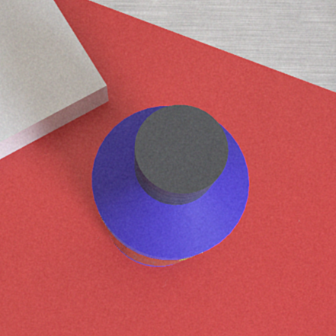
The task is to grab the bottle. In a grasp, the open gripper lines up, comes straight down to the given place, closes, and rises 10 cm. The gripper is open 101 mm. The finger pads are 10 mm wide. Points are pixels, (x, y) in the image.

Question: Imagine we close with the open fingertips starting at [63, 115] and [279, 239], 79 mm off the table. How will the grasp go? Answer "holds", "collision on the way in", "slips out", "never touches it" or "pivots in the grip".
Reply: holds
